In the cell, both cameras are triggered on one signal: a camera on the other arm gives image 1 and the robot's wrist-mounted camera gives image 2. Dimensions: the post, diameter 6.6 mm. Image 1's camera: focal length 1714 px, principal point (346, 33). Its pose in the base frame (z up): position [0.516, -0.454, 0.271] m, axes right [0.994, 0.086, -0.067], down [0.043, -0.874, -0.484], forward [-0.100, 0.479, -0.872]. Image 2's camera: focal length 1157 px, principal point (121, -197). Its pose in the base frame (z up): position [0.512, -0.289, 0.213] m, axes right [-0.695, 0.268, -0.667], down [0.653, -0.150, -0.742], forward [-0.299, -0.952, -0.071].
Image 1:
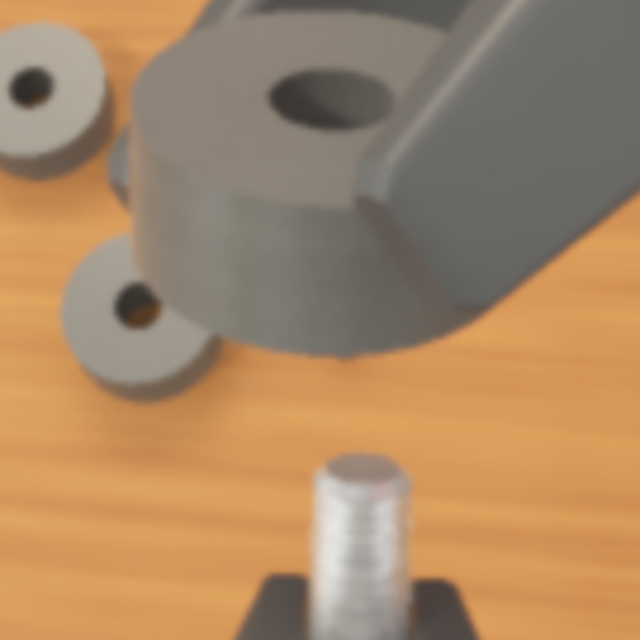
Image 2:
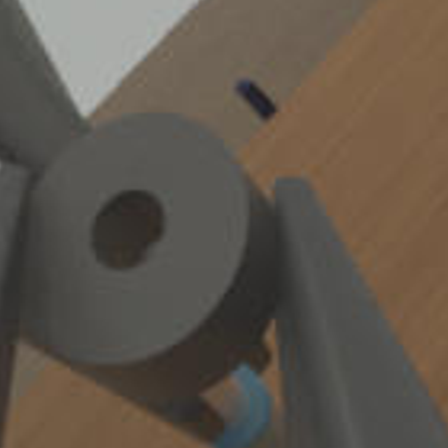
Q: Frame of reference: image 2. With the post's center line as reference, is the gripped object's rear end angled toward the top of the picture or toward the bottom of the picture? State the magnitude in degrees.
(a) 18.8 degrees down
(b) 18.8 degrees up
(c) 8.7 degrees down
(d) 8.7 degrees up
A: d
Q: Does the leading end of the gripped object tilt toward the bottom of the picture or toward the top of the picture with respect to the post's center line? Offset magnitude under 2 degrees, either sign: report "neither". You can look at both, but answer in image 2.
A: down
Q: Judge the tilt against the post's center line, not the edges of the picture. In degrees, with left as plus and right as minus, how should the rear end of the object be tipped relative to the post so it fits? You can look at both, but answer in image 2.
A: -12.9°
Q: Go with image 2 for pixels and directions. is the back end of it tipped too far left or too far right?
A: left
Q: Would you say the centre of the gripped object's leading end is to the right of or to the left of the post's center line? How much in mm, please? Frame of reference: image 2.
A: 4.7 mm right
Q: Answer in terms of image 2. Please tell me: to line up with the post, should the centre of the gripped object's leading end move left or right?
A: left
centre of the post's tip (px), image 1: (363, 468)
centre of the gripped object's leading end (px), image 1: (325, 241)
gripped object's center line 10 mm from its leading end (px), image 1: (332, 109)
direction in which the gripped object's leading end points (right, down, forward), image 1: [-0.05, 0.90, 0.44]
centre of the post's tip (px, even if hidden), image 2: (154, 308)
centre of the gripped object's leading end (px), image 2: (170, 273)
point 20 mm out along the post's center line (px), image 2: (115, 258)
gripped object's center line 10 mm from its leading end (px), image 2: (130, 232)
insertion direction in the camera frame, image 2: [0.22, 0.59, 0.78]
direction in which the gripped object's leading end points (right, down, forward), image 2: [0.43, 0.66, 0.62]
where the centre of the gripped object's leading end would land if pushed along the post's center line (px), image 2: (193, 307)
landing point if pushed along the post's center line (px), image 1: (320, 444)
